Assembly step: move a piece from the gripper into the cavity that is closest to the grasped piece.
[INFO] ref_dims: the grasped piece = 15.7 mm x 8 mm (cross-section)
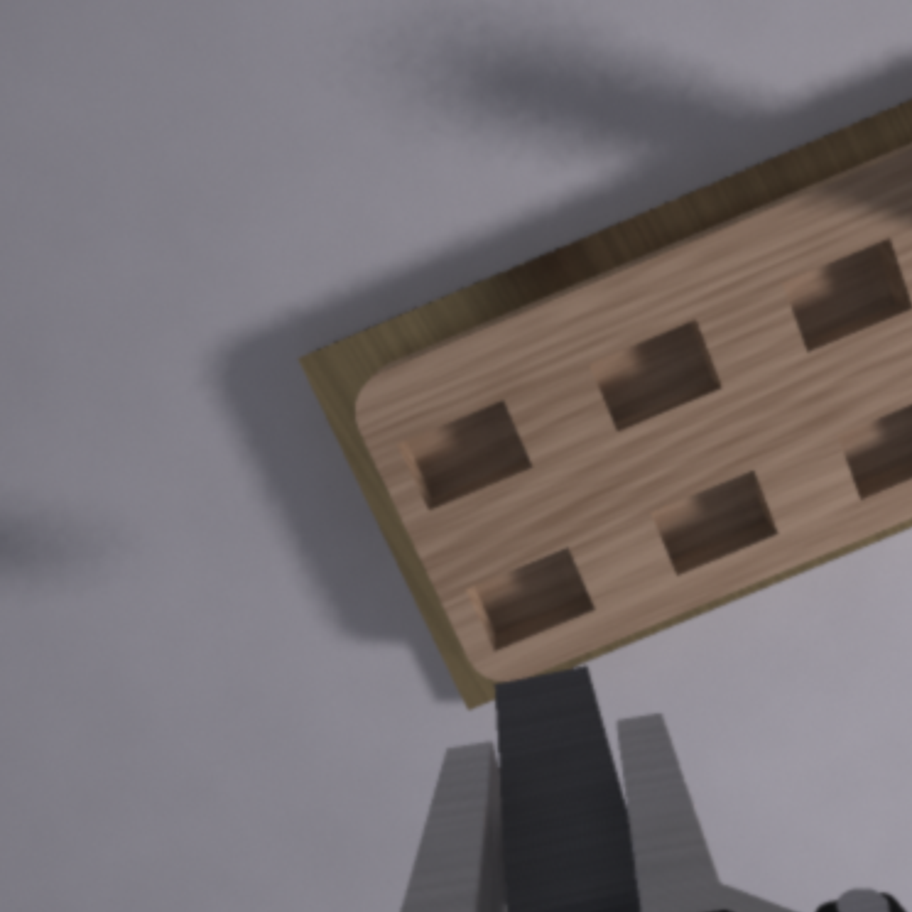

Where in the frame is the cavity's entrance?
(531, 599)
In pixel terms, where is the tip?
(544, 694)
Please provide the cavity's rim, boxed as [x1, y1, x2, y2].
[465, 547, 595, 651]
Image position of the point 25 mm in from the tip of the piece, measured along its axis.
(557, 769)
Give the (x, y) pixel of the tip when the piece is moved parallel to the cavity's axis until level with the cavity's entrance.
(539, 610)
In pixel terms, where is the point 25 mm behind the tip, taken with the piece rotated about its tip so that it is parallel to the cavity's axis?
(549, 772)
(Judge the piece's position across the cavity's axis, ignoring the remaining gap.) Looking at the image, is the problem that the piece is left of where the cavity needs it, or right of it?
It's right of it.
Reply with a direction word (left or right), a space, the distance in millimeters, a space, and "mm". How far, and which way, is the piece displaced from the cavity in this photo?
right 1.6 mm
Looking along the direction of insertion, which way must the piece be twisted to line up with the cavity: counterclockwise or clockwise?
counterclockwise
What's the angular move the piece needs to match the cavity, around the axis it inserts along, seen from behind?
13 degrees counterclockwise
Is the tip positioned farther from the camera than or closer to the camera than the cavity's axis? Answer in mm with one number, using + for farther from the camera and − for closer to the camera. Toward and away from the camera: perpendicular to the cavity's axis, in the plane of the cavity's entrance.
2.3
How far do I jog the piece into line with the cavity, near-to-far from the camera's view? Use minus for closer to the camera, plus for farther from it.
-2.3 mm
